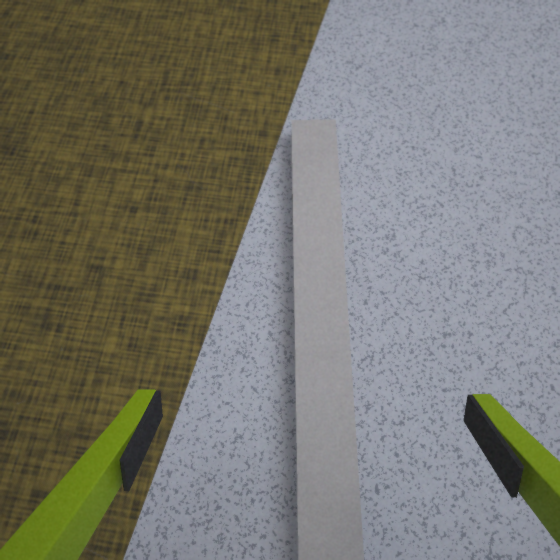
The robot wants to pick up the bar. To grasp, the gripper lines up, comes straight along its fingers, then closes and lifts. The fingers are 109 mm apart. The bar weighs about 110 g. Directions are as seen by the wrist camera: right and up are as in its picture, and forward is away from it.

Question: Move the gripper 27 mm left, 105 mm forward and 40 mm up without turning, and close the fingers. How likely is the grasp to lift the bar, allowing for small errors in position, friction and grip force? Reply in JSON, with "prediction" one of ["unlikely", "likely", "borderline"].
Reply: {"prediction": "borderline"}

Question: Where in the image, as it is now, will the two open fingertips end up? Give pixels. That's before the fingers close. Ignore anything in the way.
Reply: (165, 287) and (345, 289)

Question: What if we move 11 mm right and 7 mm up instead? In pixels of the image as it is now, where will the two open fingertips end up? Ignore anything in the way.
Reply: (193, 383) and (496, 387)

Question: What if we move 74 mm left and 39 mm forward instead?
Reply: (21, 378) and (261, 381)
